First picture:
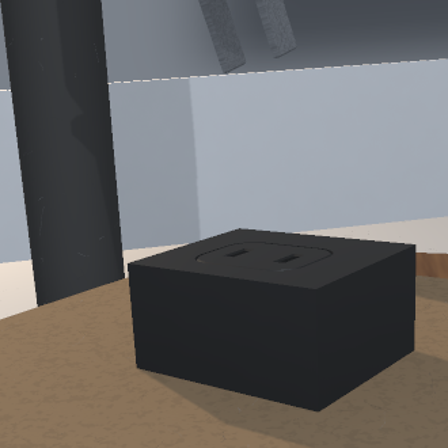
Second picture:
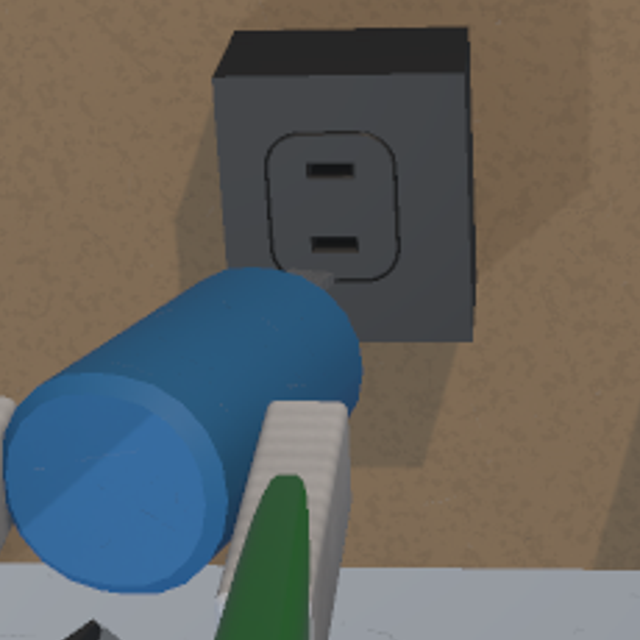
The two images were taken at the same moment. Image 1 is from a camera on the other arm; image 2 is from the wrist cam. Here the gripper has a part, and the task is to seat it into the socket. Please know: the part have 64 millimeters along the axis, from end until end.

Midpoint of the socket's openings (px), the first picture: (263, 255)
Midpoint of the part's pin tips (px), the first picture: (259, 61)
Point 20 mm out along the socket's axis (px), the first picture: (259, 158)
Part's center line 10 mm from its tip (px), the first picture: (243, 10)
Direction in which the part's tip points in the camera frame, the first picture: [0.34, 0.88, 0.34]
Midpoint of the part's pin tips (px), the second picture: (313, 319)
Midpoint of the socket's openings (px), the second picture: (332, 208)
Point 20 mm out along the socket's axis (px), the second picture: (318, 262)
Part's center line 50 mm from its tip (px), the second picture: (161, 443)
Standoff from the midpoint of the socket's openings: 38.6 mm
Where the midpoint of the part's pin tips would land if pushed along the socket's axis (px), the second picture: (340, 208)
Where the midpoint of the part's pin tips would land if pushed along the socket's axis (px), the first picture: (267, 254)

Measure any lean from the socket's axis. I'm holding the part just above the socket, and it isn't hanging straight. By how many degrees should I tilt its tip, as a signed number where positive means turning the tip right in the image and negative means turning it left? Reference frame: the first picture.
-16°

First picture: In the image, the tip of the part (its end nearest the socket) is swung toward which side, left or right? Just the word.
right

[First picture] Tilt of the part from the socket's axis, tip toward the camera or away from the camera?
Away

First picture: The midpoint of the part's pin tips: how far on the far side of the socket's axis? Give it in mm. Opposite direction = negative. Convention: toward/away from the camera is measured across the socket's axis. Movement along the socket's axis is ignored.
1.1

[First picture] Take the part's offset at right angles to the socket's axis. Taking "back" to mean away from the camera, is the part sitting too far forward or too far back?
too far back
